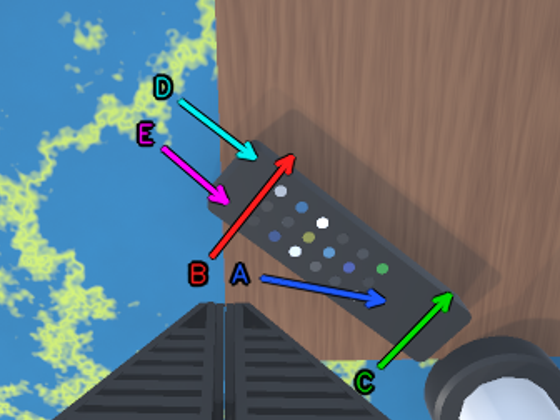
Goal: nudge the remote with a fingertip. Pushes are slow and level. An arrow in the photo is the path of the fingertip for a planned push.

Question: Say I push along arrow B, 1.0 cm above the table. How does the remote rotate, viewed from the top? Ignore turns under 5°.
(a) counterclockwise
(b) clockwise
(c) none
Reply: b
